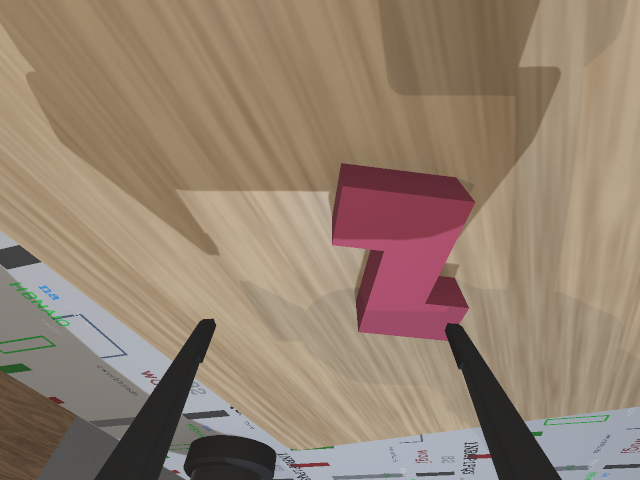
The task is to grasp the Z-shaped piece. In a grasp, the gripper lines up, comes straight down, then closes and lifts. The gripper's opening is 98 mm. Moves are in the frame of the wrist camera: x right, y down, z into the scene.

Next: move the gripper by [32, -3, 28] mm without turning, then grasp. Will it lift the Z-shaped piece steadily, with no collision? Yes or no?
Yes
